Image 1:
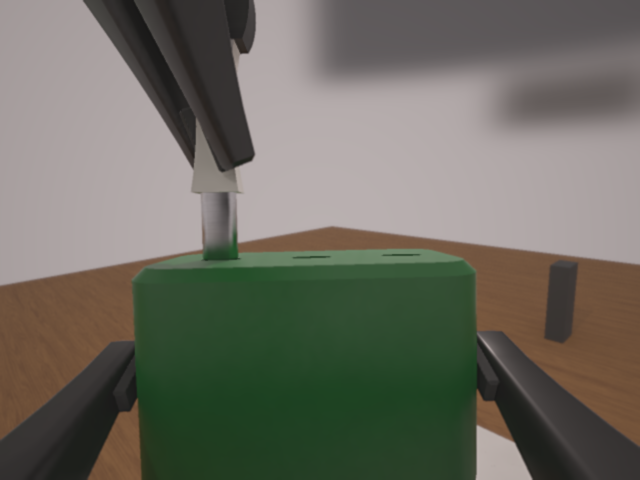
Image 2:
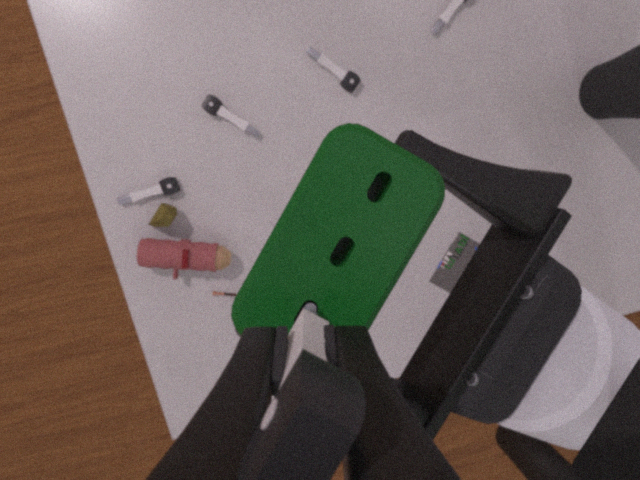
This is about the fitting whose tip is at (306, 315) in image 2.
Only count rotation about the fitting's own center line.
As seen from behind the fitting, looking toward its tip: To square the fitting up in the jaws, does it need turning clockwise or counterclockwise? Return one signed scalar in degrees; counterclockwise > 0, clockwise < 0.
+30

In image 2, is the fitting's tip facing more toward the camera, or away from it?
away

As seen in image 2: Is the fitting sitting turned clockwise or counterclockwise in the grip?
clockwise

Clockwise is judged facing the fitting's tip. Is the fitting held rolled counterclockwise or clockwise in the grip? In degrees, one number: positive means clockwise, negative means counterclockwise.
-30

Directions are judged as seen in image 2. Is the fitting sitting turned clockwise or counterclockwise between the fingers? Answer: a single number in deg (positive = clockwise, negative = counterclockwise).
+30
